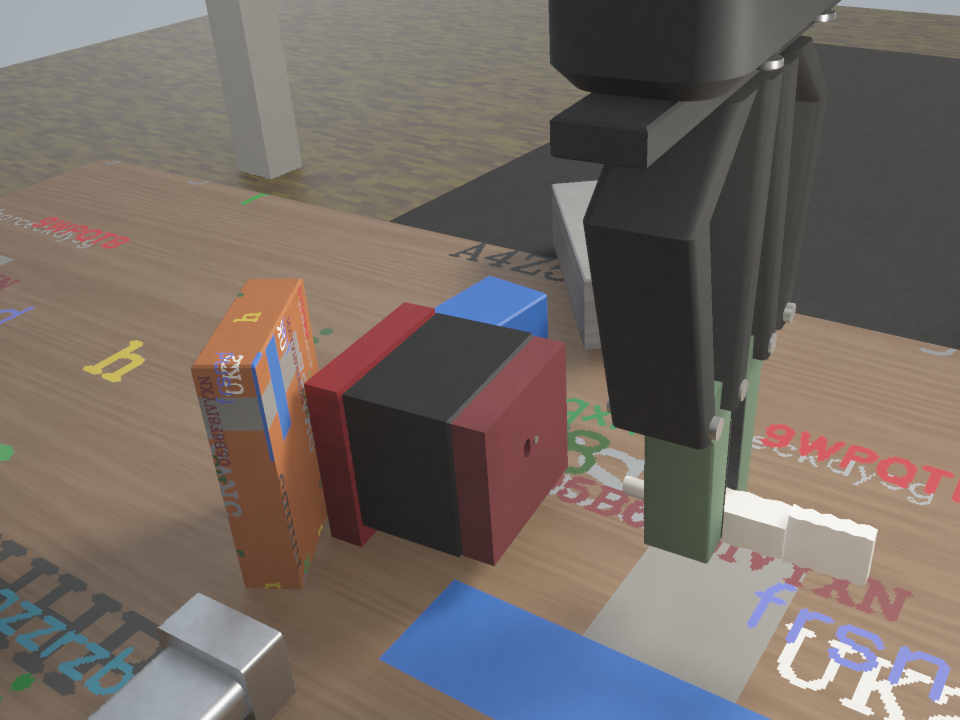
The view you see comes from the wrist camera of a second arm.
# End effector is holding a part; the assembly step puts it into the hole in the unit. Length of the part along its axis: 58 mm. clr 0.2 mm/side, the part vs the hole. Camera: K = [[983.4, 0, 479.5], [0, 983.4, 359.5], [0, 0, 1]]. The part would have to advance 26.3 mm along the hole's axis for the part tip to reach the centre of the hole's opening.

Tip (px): (624, 484)
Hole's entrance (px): (527, 449)
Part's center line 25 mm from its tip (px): (724, 514)
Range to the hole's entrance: 25.1 cm
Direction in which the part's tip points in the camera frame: [-0.86, -0.22, 0.46]
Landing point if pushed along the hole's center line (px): (528, 458)
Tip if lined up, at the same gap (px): (624, 475)
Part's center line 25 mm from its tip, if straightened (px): (725, 512)
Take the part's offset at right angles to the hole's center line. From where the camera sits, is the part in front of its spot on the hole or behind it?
behind
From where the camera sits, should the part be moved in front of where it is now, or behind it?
in front
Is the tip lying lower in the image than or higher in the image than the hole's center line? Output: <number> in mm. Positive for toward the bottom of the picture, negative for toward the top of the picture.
2.1
